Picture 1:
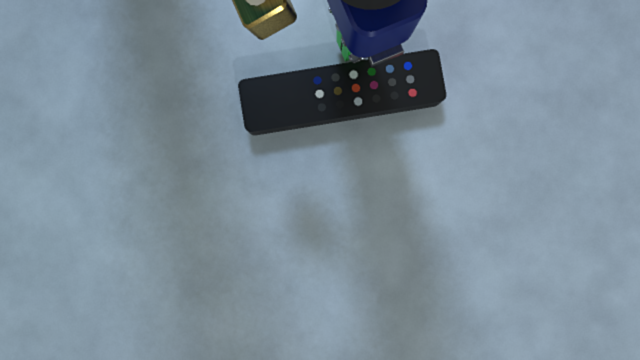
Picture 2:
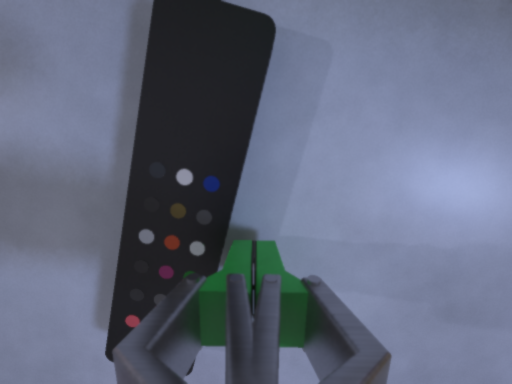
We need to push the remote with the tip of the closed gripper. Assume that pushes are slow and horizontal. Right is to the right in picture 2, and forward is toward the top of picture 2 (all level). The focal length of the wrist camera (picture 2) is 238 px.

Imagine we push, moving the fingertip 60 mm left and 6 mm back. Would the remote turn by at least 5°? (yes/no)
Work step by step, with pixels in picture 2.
The push goes from (253, 260) to (138, 271).
In picture 2, it goes mostly left.
The center of mass is at (182, 212).
The push's line passes below the center of mass.
Pushing left, below the center of mass, turns it clockwise.
Answer: yes

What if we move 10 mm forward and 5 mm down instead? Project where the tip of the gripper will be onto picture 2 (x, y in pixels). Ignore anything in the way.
(254, 239)

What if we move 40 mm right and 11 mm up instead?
(337, 272)

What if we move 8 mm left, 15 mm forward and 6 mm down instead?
(238, 228)

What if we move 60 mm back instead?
(254, 354)
